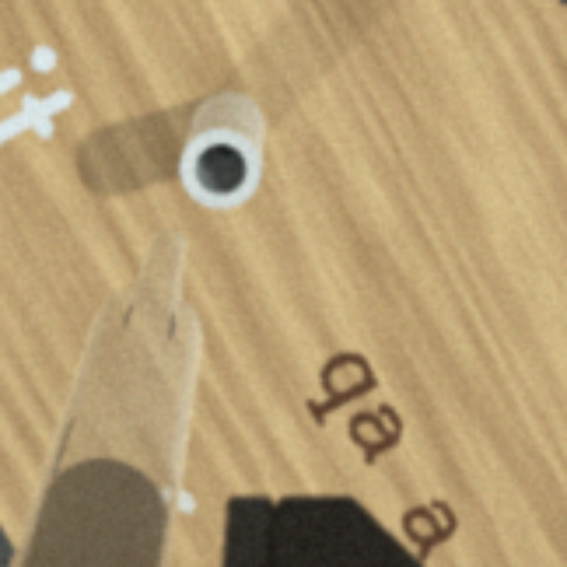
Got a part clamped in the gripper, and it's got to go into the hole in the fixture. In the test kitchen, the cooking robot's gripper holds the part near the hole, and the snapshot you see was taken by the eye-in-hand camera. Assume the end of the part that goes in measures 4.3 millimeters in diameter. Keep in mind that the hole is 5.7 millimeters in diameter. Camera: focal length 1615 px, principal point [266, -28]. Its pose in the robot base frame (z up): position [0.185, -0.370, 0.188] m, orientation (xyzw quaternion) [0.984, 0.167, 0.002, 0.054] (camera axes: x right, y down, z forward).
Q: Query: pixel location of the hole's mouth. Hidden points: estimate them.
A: [220, 169]

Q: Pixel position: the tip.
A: [168, 245]

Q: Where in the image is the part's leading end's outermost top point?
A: [168, 228]

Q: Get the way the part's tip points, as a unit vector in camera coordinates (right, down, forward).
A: [0.01, -0.14, 0.99]

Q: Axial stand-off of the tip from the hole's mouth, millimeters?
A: Unclear from nearly end-on: about 9 to 28 mm. A look from the side would settle it.

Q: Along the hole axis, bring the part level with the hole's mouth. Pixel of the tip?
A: [184, 186]

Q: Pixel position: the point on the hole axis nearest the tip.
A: [210, 226]

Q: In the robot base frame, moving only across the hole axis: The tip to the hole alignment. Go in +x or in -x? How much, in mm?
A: +x, 3.2 mm

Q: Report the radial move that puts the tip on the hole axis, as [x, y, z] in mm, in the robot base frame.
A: [3.2, 3.1, 0.0]

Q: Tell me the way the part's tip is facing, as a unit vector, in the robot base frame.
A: [-0.01, 0.03, -1.00]

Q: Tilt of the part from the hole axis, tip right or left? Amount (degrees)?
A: 0 degrees

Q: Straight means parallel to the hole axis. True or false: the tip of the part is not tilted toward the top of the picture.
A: False

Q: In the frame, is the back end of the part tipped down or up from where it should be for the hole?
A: down

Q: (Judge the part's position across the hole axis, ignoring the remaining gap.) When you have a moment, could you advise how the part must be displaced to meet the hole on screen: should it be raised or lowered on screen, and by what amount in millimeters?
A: Raised, 1.9 mm

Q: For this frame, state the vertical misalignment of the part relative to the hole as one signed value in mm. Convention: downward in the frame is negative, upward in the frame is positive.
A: -1.9 mm

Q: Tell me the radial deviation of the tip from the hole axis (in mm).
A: 4.5 mm
